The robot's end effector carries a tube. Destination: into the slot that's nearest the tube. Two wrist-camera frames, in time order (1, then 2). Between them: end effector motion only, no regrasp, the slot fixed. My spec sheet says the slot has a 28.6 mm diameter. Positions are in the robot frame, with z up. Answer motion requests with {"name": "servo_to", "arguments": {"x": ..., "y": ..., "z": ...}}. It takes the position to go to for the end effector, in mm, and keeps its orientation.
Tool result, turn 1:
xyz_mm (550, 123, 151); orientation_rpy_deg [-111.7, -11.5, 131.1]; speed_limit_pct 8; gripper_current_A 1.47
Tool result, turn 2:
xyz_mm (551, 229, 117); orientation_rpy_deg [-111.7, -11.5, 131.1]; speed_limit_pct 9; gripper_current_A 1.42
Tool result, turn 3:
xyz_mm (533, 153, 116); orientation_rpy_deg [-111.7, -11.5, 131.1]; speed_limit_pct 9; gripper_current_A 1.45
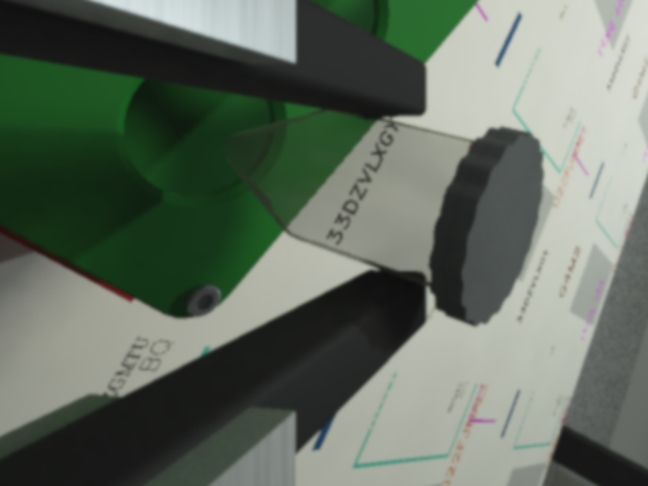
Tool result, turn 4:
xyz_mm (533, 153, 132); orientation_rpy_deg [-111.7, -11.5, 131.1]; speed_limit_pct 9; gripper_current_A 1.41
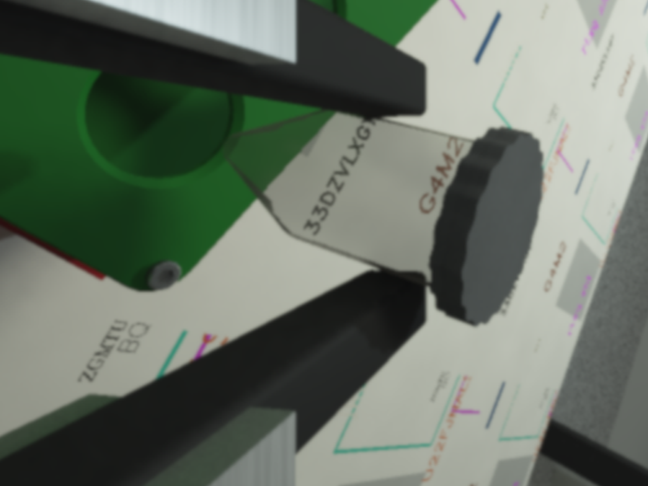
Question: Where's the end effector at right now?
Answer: (533, 153, 132)

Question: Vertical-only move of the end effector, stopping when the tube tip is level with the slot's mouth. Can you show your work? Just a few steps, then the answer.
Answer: Now at (533, 153, 132)
Move by (0, 0, -19)
x: 533 + 0 = 533
y: 153 + 0 = 153
z: 132 - 19 = 113
Final answer: {"name": "servo_to", "arguments": {"x": 533, "y": 153, "z": 113}}
